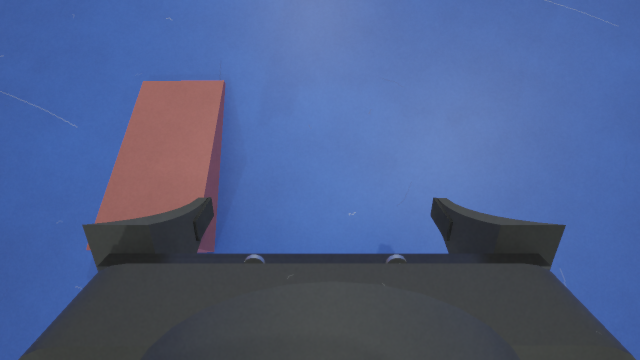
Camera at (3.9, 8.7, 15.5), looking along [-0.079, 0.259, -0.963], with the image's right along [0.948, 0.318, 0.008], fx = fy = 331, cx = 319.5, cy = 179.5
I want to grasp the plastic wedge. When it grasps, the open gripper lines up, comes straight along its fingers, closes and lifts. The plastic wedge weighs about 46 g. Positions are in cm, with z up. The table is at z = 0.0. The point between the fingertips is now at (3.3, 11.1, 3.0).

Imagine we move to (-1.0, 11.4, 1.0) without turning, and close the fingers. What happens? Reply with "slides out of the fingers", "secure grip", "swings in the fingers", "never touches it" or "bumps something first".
bumps something first

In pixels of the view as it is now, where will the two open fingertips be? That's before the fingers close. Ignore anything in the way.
(141, 177) and (325, 177)

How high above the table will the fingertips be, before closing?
1.0 cm
